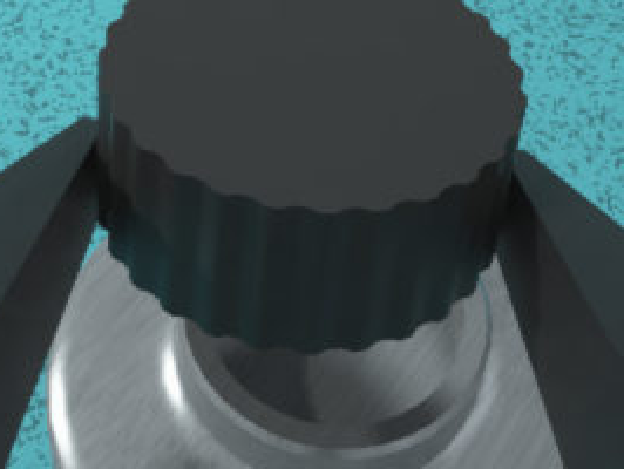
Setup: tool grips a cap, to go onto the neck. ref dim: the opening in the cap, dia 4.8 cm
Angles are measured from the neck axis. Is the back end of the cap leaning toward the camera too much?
No
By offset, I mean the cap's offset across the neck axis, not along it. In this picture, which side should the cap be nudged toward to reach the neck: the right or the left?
It should be nudged toward the right.
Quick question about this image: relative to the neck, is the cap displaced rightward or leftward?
It's displaced leftward.
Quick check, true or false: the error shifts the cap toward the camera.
True
